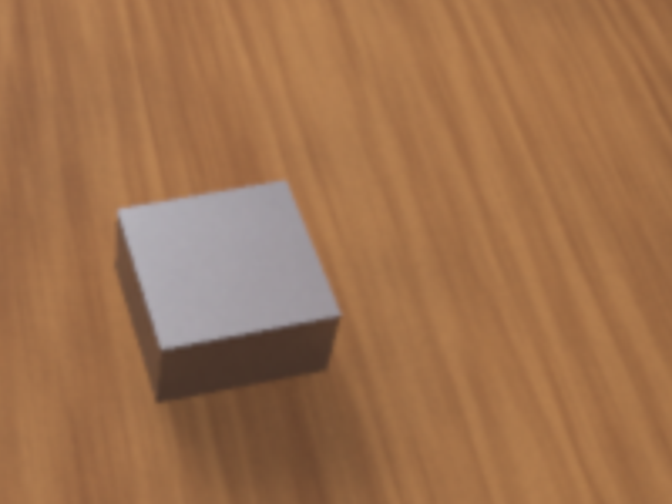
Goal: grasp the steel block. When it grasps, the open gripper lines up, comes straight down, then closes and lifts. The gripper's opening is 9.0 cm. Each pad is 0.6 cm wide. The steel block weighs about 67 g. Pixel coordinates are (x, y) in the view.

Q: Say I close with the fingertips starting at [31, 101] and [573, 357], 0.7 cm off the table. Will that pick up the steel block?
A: No
